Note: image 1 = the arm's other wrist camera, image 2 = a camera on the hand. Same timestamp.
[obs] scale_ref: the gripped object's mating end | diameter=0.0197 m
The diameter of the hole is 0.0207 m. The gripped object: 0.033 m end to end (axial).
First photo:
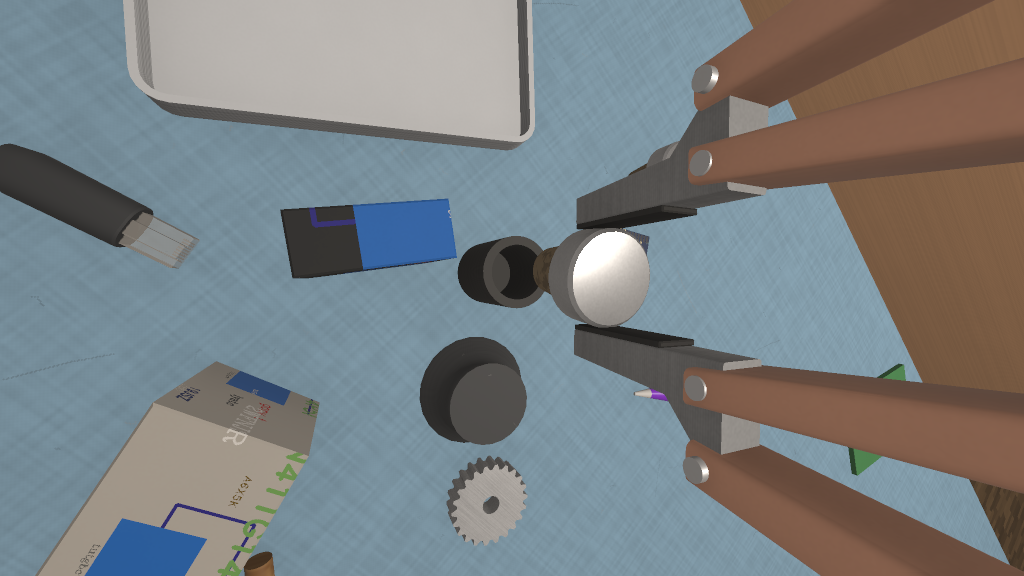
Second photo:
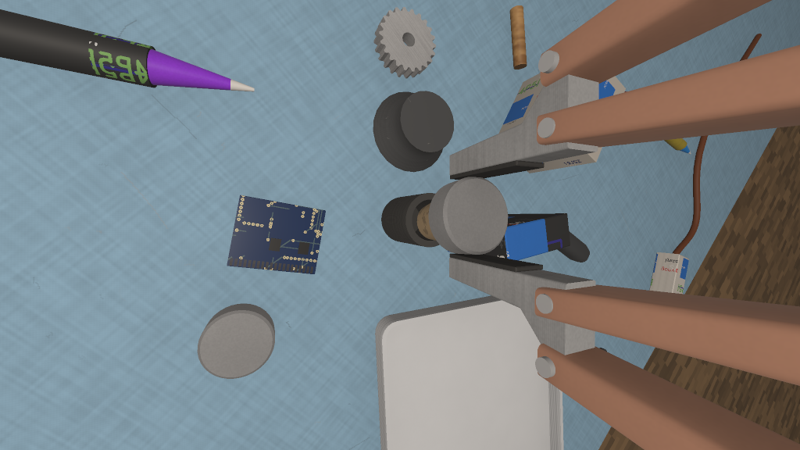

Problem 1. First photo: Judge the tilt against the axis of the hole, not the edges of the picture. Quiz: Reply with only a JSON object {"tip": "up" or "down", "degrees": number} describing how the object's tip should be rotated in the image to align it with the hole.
{"tip": "down", "degrees": 5.0}
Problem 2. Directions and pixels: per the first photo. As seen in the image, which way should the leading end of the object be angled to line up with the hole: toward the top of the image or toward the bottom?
bottom
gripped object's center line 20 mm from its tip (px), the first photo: (585, 275)
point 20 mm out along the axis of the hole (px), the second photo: (452, 220)
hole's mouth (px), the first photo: (517, 272)
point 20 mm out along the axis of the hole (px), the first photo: (541, 271)
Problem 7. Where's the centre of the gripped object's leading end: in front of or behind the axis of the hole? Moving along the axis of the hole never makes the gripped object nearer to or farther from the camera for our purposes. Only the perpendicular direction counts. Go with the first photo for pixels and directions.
behind
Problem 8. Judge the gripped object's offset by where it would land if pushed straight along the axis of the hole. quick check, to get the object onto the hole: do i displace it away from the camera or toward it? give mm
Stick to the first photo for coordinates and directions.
toward the camera, 7 mm
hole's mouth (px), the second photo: (430, 220)
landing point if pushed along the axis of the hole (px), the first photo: (534, 270)
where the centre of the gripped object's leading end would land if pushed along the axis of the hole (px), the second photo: (418, 221)
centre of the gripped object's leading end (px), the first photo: (553, 270)
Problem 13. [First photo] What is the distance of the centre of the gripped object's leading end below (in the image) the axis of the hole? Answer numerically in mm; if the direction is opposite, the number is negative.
0
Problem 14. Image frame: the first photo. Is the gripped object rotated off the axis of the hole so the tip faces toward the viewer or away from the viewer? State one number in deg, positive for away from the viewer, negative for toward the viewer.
-0.1
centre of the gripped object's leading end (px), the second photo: (433, 221)
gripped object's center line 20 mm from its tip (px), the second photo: (457, 218)
